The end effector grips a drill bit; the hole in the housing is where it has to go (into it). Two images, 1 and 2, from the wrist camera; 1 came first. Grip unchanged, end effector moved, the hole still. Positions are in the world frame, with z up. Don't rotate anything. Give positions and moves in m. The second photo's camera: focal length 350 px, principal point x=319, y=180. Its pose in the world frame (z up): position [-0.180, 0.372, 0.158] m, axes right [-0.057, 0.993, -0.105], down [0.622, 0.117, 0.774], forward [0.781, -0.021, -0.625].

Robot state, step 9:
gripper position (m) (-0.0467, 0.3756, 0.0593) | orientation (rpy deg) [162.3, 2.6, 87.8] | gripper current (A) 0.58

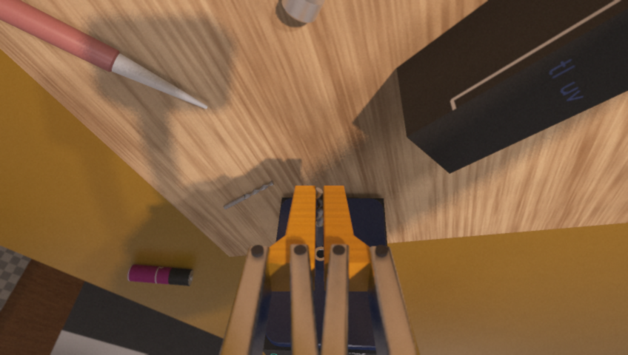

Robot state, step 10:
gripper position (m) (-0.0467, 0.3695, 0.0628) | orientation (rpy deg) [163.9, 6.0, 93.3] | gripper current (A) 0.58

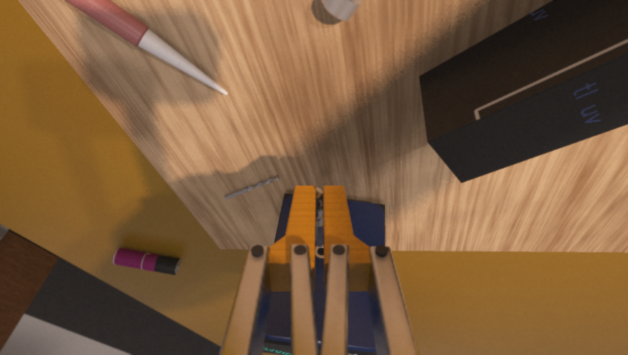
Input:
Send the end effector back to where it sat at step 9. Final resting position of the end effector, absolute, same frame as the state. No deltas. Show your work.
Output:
Now at (-0.0467, 0.3695, 0.0628)
Move by (0.0000, 0.0061, -0.0035)
x: -0.0467 + 0.0000 = -0.0467
y: 0.3695 + 0.0061 = 0.3756
z: 0.0628 - 0.0035 = 0.0593
Answer: (-0.0467, 0.3756, 0.0593)
